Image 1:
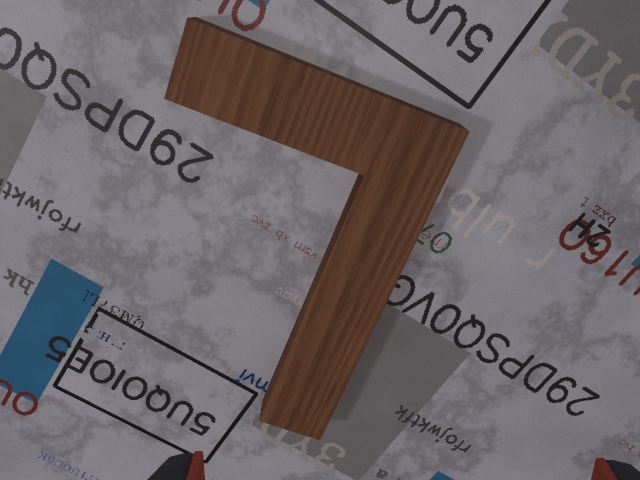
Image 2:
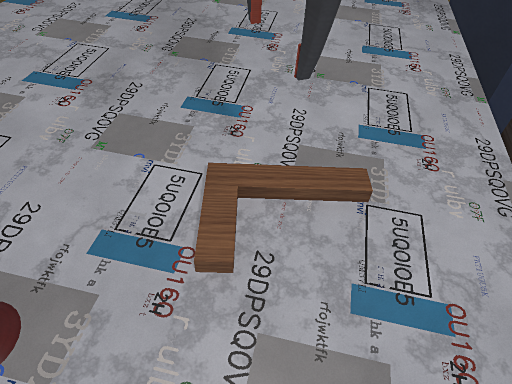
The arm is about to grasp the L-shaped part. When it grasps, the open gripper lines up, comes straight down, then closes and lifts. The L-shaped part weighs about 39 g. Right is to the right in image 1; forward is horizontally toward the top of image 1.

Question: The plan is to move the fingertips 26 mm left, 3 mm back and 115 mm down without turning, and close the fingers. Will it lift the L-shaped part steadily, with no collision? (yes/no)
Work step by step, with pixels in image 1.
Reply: Open fingertips: (194, 234) and (376, 237)
Their height above the table: 4 mm
Way in: a finger hits the L-shaped part at (382, 239).
Answer: no
